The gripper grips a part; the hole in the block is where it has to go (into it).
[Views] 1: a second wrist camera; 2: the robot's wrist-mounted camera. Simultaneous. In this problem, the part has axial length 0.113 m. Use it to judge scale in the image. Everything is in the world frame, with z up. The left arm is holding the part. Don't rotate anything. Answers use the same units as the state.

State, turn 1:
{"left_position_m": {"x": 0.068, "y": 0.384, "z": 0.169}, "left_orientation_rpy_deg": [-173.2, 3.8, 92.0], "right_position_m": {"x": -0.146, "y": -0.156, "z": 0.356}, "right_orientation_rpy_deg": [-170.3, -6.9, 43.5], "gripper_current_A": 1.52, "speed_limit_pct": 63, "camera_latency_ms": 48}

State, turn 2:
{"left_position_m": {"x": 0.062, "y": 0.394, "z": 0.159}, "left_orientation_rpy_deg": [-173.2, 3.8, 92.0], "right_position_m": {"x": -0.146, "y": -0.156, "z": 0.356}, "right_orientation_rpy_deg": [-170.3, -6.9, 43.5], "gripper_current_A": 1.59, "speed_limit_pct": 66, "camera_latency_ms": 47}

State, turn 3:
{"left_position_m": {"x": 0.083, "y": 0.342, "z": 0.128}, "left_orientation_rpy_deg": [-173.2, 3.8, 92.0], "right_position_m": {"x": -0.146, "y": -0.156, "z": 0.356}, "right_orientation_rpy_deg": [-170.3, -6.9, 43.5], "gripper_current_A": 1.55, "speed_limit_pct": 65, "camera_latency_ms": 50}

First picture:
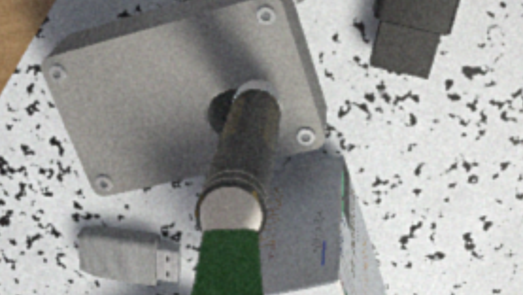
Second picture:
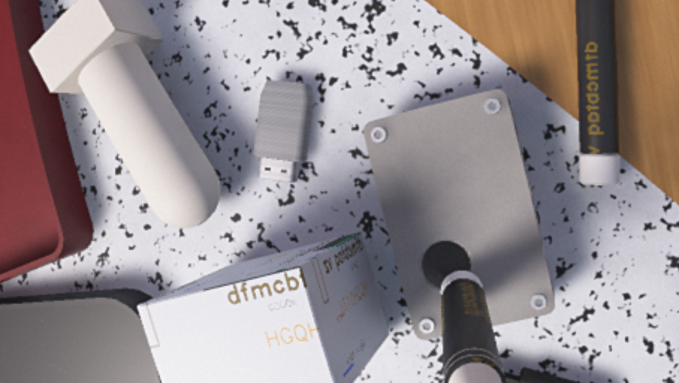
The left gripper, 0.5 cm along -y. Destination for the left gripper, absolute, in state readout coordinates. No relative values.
{"x": 0.083, "y": 0.337, "z": 0.128}
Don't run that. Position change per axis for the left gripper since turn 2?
{"x": 0.021, "y": -0.052, "z": -0.031}
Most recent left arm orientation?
[-173.2, 3.8, 92.0]
